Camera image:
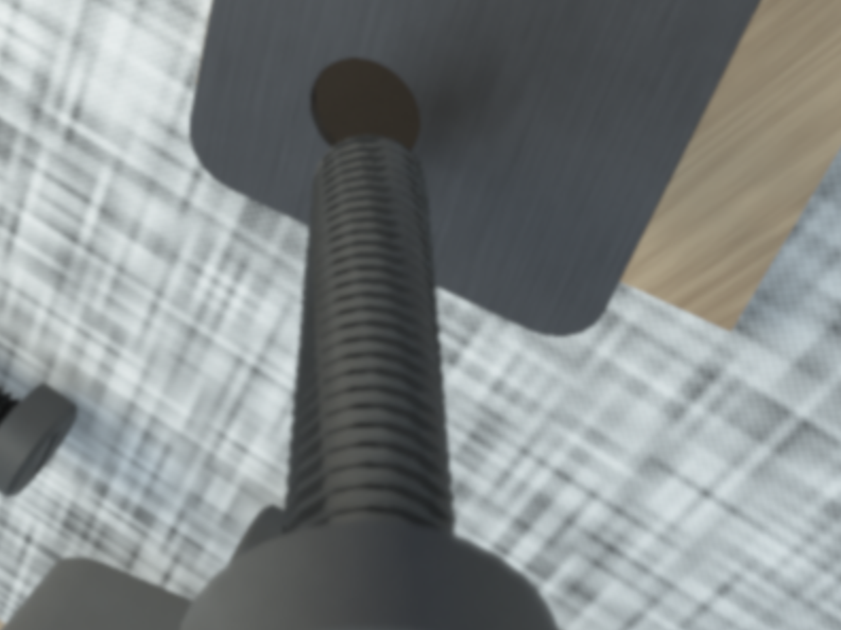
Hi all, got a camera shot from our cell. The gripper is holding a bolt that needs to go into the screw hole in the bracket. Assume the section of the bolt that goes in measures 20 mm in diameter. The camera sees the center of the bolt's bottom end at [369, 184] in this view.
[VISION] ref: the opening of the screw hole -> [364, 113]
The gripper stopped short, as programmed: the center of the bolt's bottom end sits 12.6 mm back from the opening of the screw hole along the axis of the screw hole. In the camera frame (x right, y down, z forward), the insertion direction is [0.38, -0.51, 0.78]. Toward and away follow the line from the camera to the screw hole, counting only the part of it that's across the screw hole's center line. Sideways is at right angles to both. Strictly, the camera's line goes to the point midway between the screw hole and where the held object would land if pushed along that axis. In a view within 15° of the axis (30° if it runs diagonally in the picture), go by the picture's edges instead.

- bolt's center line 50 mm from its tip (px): [369, 348]
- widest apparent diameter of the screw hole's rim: 120 px
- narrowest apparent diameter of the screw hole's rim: 98 px
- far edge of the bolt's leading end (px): [341, 222]
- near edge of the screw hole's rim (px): [396, 74]
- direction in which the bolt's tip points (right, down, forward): [0.00, -0.50, 0.87]
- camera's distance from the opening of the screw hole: 22.2 cm
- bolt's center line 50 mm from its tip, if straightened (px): [235, 349]
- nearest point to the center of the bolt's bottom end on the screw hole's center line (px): [336, 144]
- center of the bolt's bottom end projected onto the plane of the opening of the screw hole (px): [396, 151]
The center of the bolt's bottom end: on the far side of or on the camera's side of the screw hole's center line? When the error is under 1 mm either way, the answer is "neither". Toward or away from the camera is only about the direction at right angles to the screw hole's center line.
far side
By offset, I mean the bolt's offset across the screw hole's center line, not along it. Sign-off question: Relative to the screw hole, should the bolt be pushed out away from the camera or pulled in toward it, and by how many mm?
In toward the camera, 1.7 mm
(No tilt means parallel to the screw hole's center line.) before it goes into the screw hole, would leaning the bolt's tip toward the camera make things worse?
no
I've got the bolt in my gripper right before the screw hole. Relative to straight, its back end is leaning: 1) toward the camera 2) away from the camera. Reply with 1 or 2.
1
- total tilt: 22 deg
